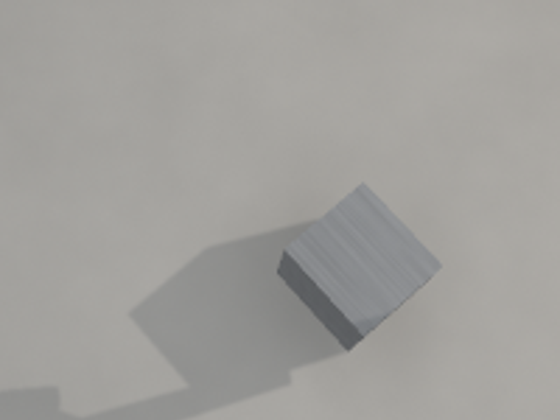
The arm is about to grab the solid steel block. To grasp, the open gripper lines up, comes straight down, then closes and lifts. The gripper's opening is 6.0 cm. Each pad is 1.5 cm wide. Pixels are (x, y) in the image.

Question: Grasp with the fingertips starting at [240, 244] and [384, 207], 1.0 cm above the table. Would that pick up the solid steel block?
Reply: No
